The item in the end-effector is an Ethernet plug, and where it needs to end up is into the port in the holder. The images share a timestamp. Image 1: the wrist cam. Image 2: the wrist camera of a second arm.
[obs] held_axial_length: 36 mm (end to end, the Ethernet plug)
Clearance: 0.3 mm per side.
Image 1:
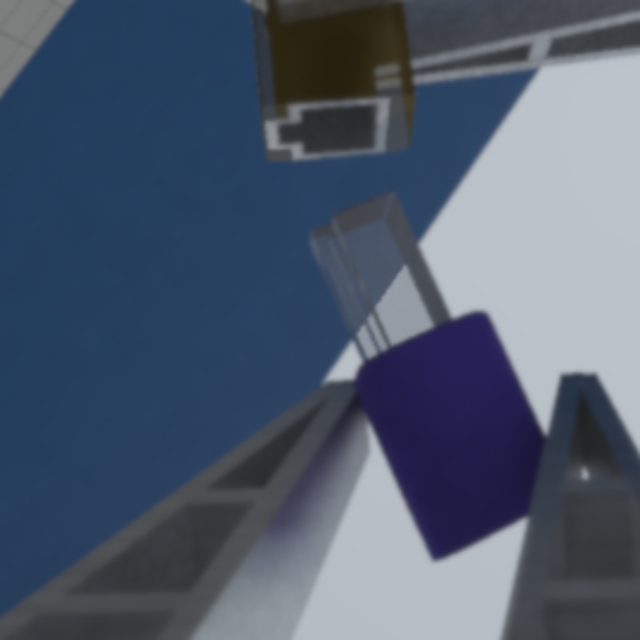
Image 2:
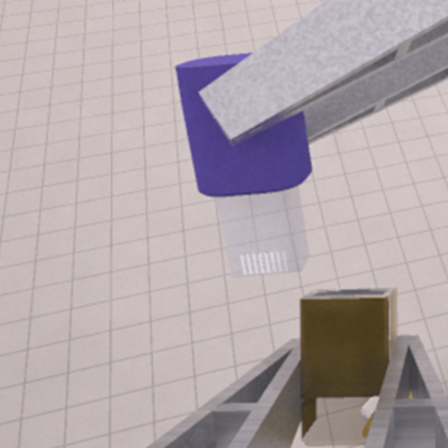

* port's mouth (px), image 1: [339, 129]
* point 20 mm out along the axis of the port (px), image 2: [348, 176]
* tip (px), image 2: [271, 267]
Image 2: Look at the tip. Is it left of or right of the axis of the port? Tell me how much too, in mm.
13.1 mm left
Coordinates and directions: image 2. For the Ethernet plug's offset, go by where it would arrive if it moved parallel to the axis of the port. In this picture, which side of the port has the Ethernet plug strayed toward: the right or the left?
It has strayed toward the left.
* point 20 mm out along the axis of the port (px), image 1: [360, 328]
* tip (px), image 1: [359, 215]
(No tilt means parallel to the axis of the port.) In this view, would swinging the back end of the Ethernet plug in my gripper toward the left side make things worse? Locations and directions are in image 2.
Yes
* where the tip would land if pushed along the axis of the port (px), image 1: [354, 173]
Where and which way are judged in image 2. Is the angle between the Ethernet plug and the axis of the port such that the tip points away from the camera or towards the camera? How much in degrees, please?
16° away
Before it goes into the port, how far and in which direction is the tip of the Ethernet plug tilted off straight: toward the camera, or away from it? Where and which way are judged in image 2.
16° away from the camera
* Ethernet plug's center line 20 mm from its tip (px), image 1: [437, 388]
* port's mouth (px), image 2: [350, 293]
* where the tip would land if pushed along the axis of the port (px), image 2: [272, 296]
